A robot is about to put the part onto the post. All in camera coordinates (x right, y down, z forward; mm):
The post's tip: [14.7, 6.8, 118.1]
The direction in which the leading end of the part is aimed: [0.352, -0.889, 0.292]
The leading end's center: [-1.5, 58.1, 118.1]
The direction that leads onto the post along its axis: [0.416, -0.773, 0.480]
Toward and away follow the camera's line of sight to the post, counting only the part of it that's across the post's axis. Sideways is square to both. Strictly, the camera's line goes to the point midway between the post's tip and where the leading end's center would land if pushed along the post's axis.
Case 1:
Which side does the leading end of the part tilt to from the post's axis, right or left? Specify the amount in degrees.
4.2° left
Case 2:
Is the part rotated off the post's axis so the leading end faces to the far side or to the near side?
near side
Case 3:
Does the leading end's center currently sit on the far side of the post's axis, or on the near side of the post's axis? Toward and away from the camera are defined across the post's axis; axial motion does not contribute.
far side
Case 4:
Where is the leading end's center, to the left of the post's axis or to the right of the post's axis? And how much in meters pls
0.0054 m right
